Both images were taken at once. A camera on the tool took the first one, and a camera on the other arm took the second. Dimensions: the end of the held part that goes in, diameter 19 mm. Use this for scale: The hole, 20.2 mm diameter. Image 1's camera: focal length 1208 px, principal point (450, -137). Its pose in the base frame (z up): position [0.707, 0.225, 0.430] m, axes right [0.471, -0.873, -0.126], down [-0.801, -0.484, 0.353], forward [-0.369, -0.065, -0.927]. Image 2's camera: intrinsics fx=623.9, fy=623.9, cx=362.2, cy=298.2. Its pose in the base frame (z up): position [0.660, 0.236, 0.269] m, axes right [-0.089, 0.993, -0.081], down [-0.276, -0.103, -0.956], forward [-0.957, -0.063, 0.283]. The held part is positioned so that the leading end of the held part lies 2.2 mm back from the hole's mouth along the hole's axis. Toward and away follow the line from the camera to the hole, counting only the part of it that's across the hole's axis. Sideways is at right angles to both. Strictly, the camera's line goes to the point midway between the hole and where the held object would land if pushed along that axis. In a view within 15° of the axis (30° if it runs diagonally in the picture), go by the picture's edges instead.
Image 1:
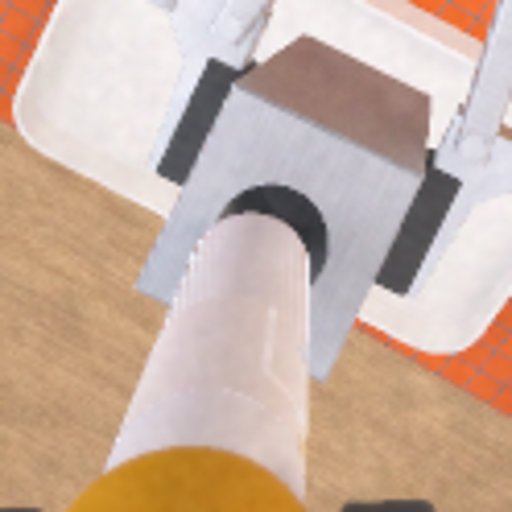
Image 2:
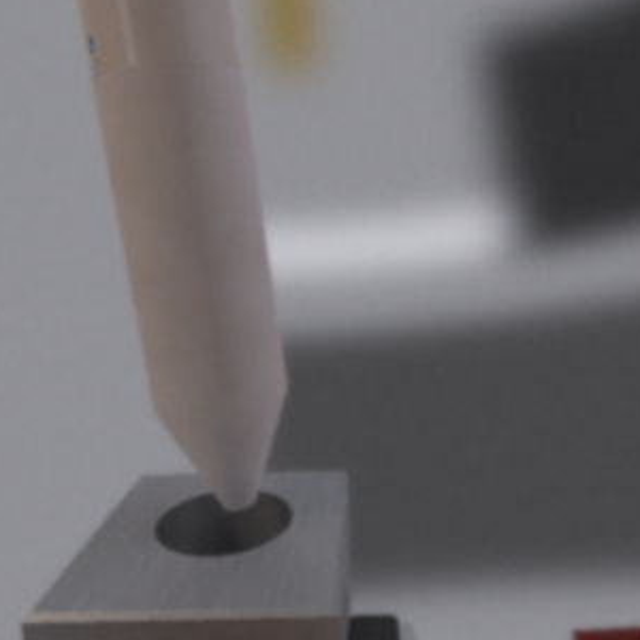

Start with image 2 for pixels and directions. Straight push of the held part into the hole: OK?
No. Swing the held part's tail end 6 degrees to the right, pivoting on its tip. Move the held part 2 mm to the left and 1 mm nearer to the camera. Then slide it straight in.
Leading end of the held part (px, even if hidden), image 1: (255, 247)
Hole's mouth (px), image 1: (270, 243)
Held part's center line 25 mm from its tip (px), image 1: (246, 289)
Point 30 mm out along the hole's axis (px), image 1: (240, 296)
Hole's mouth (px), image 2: (225, 519)
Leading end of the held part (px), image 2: (239, 502)
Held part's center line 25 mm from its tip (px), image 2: (213, 342)
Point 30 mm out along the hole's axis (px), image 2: (214, 322)
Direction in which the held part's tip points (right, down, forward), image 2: [0.11, 0.97, 0.20]
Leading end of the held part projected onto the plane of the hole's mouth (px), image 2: (240, 515)
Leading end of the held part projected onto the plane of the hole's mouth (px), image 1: (257, 244)
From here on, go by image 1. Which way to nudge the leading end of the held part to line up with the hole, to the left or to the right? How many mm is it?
2 mm right
